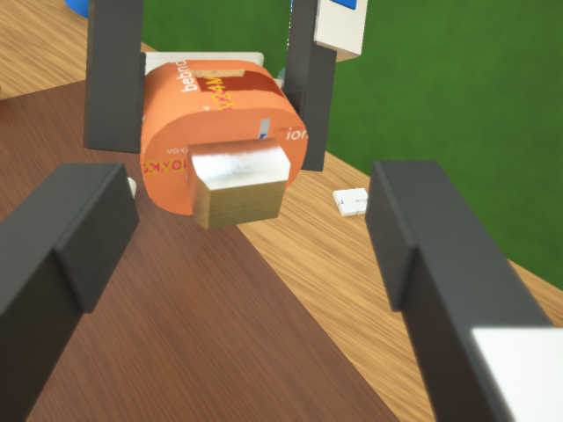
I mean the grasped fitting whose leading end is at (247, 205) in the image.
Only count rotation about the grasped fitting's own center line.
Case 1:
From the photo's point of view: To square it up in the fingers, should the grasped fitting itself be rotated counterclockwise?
no
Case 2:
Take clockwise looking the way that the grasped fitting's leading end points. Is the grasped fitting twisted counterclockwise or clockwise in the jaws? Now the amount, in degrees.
clockwise, 14°
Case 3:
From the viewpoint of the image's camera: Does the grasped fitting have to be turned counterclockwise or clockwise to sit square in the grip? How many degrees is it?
clockwise, 14°
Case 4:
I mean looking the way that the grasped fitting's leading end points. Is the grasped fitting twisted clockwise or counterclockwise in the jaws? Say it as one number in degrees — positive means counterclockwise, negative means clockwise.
-14
